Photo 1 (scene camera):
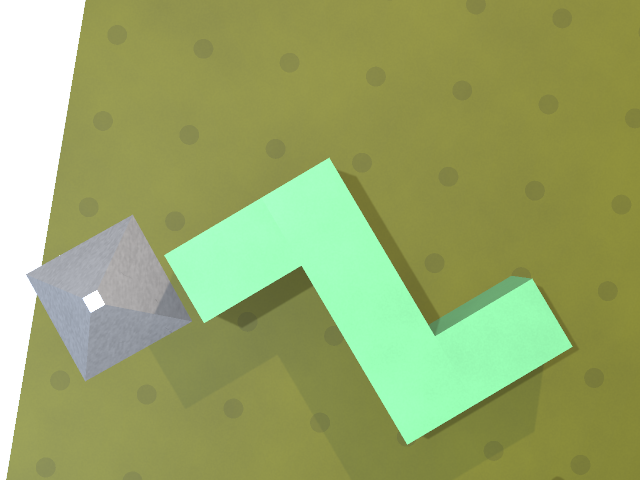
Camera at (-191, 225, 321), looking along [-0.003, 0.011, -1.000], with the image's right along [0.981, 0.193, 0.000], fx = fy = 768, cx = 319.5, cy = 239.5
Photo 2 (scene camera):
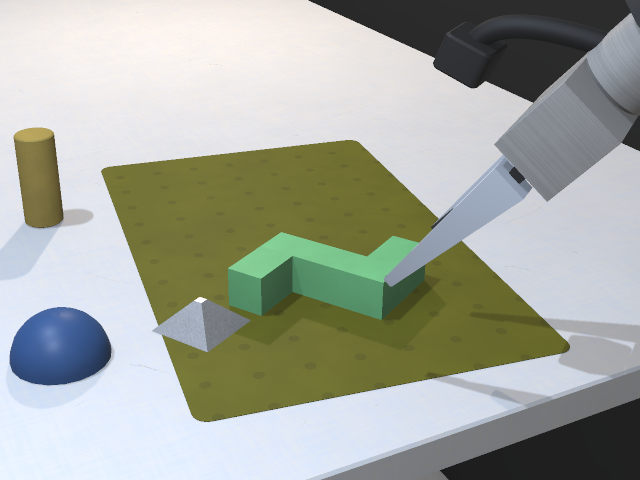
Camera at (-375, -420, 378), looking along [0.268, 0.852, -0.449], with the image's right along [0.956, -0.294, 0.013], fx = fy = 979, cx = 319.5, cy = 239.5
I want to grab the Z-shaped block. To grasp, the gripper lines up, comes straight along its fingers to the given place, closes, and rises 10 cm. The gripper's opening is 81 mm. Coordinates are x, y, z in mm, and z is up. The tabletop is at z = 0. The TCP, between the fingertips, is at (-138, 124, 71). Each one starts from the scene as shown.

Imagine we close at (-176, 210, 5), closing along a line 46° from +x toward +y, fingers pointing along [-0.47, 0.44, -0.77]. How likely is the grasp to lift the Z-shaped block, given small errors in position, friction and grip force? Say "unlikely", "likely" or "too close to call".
likely

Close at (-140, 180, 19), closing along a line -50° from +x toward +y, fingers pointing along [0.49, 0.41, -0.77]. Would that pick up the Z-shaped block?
No.

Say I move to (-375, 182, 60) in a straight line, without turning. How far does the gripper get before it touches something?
All the way

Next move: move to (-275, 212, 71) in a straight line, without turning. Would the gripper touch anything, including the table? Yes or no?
No

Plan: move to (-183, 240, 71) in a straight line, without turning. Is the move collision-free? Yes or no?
Yes

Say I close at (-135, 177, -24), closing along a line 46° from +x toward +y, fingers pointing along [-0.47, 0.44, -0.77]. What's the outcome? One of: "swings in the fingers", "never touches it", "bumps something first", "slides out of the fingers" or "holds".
bumps something first
